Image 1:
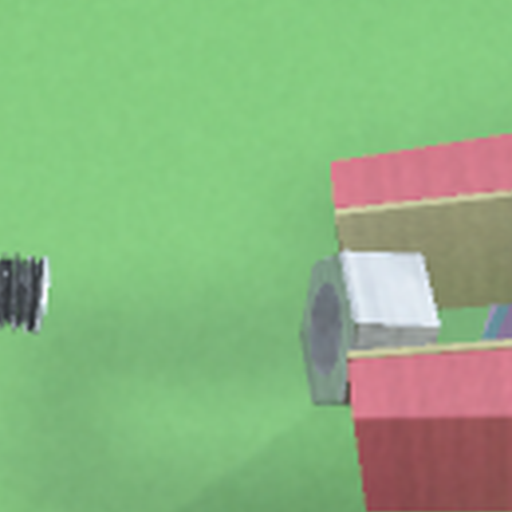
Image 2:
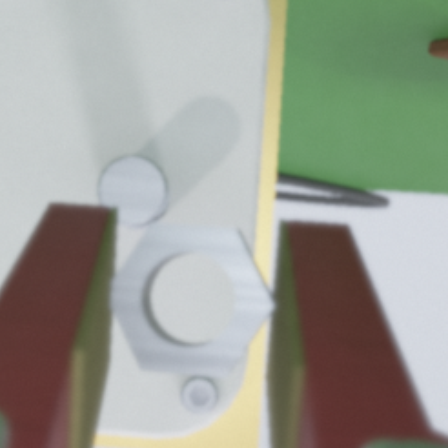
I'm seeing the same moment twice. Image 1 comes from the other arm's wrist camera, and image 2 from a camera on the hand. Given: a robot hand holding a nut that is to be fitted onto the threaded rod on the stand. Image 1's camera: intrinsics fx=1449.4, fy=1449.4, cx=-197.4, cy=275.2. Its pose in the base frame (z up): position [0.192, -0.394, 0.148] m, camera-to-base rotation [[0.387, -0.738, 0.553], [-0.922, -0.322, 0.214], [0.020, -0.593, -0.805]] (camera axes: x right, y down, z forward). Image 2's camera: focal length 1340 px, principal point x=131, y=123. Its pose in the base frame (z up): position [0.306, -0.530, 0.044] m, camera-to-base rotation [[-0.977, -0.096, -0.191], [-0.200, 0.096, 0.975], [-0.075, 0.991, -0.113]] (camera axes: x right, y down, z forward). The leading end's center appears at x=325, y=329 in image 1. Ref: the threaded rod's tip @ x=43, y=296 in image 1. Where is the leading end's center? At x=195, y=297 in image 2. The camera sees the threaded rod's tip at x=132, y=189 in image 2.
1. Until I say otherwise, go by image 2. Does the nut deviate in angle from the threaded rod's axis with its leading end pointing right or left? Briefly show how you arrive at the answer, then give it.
Leading end at x=195, y=297
10 mm back along its center line: x=184, y=300
If it were straight, that would be at x=195, y=299
The difference has a component of 11.3 px left
At about 11.89 px/mm, that's 11.3 / 11.89 = 1.0 mm
Its rear end leans asin(1.0 / 10) = 6° that way, so its leading end points right
Answer: right

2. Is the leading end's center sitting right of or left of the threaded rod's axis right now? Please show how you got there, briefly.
Leading end at x=195, y=297, threaded rod at x=132, y=189
Gap along the axis ≈ 23.1 mm
Pushed straight on, it lands at x=195, y=295
Its miss has a component of 62.8 px right
Scale that way ≈ 9.15 px/mm
Offset = 62.8 / 9.15 = 6.9 mm
Answer: right

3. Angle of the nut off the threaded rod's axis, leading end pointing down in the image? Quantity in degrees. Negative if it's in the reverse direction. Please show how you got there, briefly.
Leading end at x=195, y=297
10 mm back along its center line: x=184, y=300
If it were straight, that would be at x=195, y=299
The difference has a component of 0.8 px down in the image
At about 11.98 px/mm, that's 0.8 / 11.98 = 0.1 mm
Its rear end leans asin(0.1 / 10) = 1° that way, so its leading end points up in the image
Answer: -1

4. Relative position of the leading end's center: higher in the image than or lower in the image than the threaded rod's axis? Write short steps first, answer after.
Leading end at x=195, y=297, threaded rod at x=132, y=189
Gap along the axis ≈ 23.1 mm
Pushed straight on, it lands at x=195, y=295
Its miss has a component of 105.7 px down in the image
Scale that way ≈ 9.18 px/mm
Offset = 105.7 / 9.18 = 11.5 mm
Answer: lower
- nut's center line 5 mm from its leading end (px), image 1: x=383, y=332
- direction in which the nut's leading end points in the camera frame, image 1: [-1.00, -0.05, 0.03]
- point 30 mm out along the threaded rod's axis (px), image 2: x=116, y=166
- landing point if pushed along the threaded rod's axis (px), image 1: x=58, y=294
